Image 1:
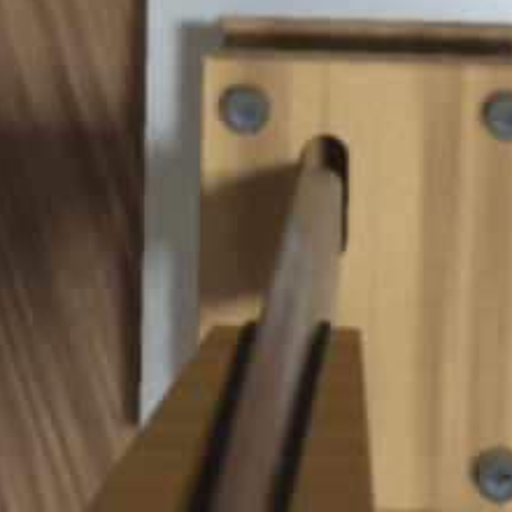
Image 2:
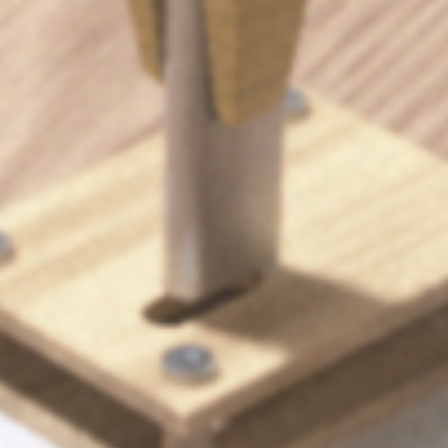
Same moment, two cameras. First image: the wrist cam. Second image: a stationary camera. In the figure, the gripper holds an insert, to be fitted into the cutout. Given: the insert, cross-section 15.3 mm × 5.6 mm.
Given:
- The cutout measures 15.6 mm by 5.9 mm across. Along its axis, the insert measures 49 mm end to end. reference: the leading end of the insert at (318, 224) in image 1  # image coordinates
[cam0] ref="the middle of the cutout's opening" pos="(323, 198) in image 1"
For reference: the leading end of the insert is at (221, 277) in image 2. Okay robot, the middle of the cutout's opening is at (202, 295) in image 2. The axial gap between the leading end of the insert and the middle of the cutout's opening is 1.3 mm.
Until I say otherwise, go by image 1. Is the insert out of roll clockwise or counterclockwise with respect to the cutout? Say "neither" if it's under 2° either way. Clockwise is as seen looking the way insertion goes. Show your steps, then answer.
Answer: Across its tip, its midline runs from (303, 224) to (333, 225)
Matched to the cutout, that would run from (303, 224) to (333, 225)
So it's rolled about 0°
=> neither
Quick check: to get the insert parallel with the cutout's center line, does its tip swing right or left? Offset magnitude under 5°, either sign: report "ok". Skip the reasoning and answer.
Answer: ok
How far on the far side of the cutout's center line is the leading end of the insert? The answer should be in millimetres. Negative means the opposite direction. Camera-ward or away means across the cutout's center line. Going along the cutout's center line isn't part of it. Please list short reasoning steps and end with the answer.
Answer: Image 1: tip at (318, 224), cutout at (323, 198)
Image 2: tip at (221, 277), cutout at (202, 295)
Let g be the gap along the axis, d the offset away from image 1's camera, and s the offset to the right in image 1
s ≈ 0.2 mm
In image 1 it looks 2.7 mm out along the axis: 0.51 g + 0.86 d = 2.7
In image 2 it looks 1.9 mm out along the axis: 0.85 g + 0.28 d + 0.46 s = 1.9
Solving: g = 1.4 mm, d = 2.3 mm
=> 2.3
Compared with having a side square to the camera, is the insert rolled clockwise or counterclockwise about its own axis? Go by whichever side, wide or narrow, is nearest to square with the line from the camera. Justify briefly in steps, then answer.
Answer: Across its tip, its midline runs from (303, 224) to (333, 225)
Square to the camera, that would run from (304, 221) to (333, 228)
So it's rolled about 11° counterclockwise
=> Counterclockwise
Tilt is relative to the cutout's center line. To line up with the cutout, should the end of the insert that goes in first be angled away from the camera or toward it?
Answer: away
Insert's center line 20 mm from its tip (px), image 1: (290, 353)
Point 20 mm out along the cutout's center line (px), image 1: (295, 313)
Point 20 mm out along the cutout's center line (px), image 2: (203, 129)
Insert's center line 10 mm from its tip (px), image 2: (223, 193)
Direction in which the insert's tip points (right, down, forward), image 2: [-0.02, 0.91, 0.41]
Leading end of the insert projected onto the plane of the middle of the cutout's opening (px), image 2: (221, 288)
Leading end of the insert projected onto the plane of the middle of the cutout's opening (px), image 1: (320, 218)
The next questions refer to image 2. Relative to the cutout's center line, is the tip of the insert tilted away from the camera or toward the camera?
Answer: Toward
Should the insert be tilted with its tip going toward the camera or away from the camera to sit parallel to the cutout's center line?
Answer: Away
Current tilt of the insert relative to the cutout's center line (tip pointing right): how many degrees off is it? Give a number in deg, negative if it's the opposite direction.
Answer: -1
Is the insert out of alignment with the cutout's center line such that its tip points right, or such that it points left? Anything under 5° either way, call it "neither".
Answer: neither
